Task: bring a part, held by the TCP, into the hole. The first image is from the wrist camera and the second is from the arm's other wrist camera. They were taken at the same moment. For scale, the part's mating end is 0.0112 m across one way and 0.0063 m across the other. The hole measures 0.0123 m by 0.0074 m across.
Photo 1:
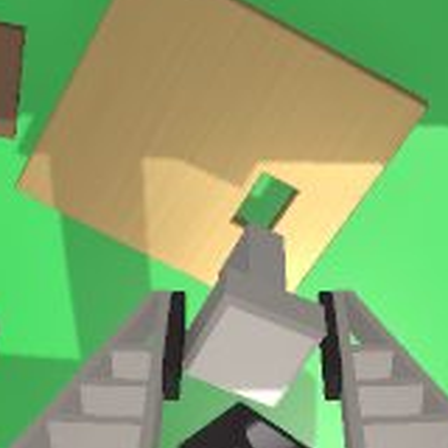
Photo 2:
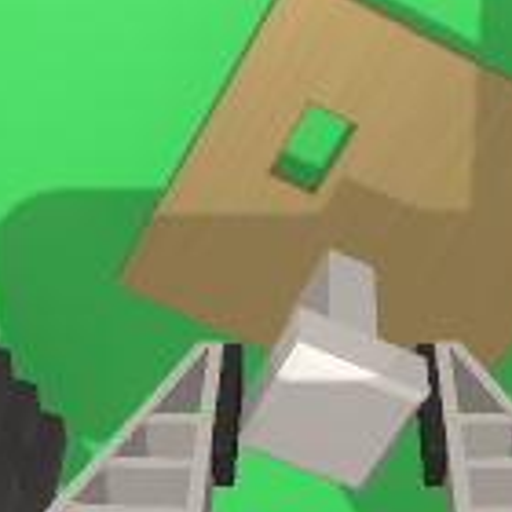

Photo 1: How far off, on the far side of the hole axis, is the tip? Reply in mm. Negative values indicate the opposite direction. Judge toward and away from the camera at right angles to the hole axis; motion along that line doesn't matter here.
-7.0
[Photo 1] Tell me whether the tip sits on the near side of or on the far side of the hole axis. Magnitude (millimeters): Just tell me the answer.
7.0 mm to the near side
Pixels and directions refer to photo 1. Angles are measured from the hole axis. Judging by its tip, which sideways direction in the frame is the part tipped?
Left
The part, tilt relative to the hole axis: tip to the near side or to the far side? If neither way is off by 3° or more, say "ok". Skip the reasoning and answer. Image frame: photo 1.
ok
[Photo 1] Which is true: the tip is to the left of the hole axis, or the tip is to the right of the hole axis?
left
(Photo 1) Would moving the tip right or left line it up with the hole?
right
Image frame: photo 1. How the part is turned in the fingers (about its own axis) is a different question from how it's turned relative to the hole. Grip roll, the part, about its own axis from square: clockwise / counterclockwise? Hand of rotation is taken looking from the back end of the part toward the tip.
clockwise
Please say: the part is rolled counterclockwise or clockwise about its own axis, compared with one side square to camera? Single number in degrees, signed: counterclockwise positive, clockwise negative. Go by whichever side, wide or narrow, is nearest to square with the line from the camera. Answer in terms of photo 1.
-27
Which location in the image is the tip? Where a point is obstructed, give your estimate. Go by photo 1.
(251,254)
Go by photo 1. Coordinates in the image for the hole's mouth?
(264,206)
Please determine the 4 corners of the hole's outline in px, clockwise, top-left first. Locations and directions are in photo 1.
(263,174), (297,191), (265,238), (232,221)
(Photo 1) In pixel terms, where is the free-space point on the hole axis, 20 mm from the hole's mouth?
(260,267)
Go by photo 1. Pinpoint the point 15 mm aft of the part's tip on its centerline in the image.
(250,308)
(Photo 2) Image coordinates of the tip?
(330,291)
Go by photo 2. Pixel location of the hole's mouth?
(312,151)
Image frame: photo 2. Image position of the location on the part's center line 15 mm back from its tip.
(330,362)
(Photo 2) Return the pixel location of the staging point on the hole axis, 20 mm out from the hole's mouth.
(317,219)
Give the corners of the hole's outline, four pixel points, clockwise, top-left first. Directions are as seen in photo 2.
(310,104), (356,127), (313,196), (268,174)
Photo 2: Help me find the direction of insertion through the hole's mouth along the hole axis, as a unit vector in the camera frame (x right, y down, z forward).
[-0.04, -0.35, 0.94]
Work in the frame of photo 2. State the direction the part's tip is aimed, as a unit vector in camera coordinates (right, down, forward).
[0.00, -0.37, 0.93]
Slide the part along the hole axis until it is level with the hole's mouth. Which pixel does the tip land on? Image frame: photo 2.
(322,195)
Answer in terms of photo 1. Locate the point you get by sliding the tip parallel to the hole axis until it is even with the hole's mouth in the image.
(257,174)
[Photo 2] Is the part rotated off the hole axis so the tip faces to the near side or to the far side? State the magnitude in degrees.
1° to the near side
